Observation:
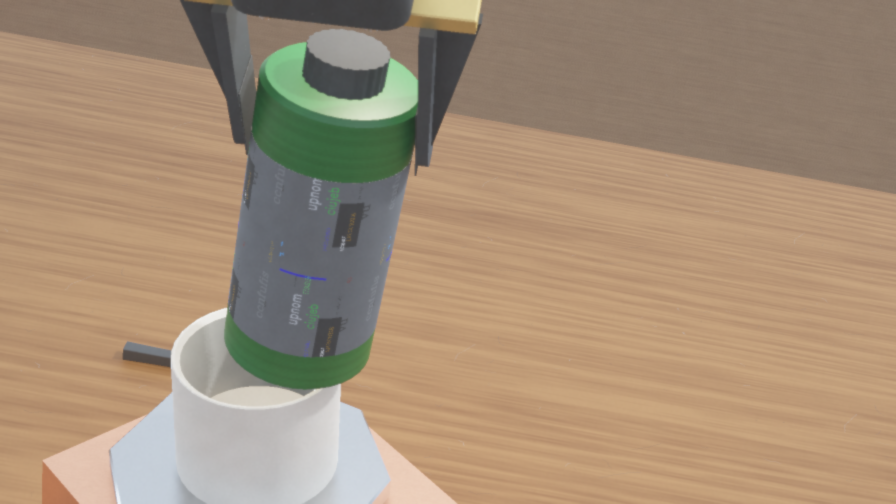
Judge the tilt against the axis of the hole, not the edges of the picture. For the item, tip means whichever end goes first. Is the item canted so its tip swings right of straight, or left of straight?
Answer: Left

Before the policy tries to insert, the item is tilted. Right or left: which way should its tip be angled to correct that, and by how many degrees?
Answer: Right, 7 degrees

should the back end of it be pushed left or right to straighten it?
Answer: left

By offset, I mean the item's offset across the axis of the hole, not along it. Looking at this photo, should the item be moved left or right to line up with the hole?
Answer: It should be moved left.

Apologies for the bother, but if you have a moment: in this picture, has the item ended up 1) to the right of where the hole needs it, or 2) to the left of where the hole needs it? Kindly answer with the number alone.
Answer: 1

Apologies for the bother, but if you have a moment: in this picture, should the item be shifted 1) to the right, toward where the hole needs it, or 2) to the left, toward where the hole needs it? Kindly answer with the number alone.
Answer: 2

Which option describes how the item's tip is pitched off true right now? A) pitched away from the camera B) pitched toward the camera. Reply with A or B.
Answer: A

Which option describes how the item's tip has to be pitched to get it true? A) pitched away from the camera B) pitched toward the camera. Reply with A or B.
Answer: B

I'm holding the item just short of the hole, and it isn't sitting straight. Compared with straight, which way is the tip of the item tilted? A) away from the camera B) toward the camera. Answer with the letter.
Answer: A
